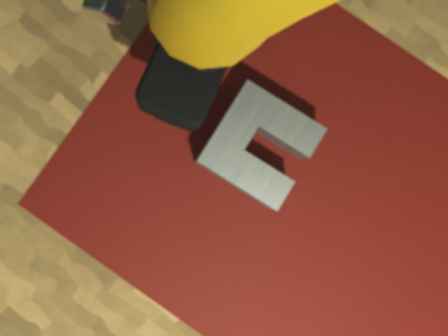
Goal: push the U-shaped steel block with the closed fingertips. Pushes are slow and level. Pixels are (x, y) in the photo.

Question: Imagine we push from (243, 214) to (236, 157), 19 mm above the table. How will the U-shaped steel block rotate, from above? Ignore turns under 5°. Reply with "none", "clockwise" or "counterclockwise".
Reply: clockwise
